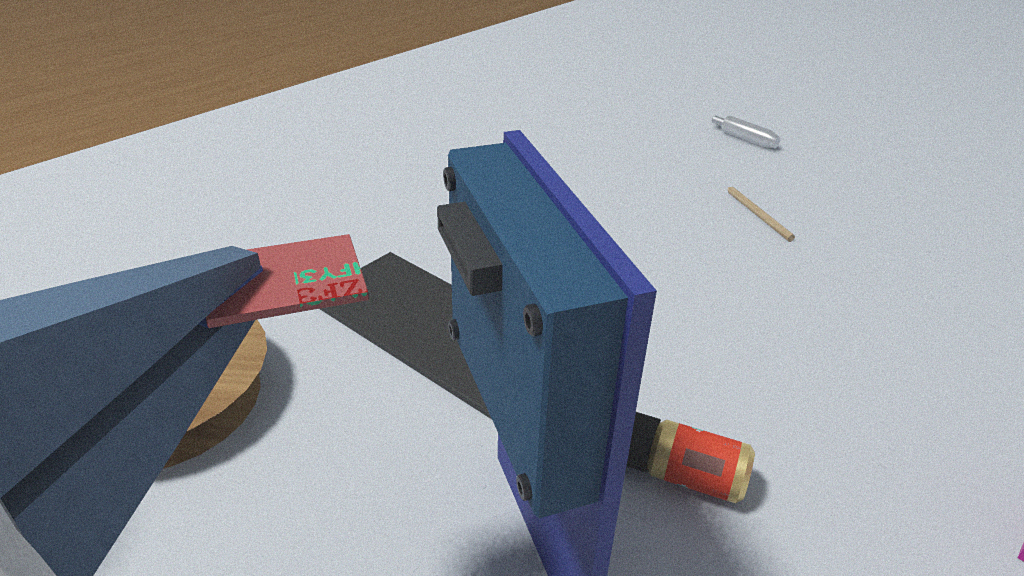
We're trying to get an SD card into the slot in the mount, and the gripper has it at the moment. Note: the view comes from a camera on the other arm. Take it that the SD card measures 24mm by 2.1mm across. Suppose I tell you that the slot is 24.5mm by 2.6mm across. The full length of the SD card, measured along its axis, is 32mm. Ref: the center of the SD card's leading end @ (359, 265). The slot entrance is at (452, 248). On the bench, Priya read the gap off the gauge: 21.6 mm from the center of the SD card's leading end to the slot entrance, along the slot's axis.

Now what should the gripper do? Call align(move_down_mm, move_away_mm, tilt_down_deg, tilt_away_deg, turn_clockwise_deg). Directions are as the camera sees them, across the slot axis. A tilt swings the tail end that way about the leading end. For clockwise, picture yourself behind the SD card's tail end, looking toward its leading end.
align(-0.2, 0.0, 0, 0, 0)
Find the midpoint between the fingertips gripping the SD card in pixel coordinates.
(253, 271)
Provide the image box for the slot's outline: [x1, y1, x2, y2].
[439, 217, 467, 282]
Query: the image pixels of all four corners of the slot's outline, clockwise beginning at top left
(439, 217), (467, 273), (467, 282), (439, 227)
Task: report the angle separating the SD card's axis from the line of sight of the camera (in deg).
85
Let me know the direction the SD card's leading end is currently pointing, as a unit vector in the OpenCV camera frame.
[0.94, -0.17, 0.28]
